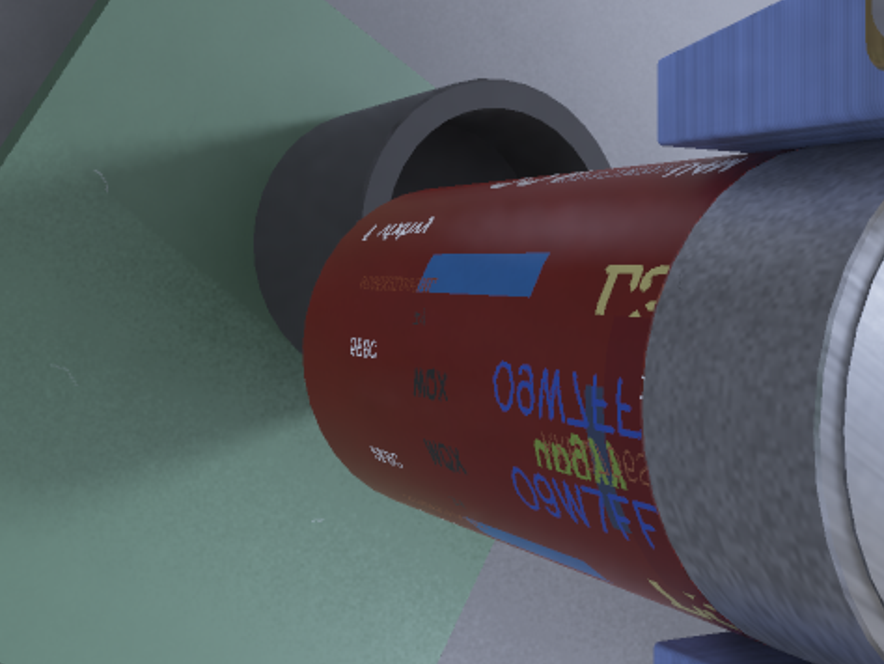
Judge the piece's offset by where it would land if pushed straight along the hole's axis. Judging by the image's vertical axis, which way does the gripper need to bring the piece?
Up

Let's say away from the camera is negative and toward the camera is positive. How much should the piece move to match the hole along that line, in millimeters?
-19.7 mm

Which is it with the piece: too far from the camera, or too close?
Too close to the camera, 19.7 mm.
